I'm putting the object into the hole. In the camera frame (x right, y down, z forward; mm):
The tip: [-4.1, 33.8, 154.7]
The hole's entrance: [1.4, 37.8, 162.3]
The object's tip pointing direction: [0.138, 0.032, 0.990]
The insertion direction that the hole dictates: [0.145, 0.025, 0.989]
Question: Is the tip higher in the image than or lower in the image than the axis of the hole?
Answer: higher

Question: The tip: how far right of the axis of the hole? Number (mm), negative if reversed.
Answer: -4.4

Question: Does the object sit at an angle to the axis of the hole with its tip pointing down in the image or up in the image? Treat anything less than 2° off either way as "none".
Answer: none

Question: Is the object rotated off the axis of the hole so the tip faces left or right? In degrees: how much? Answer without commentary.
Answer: 0°
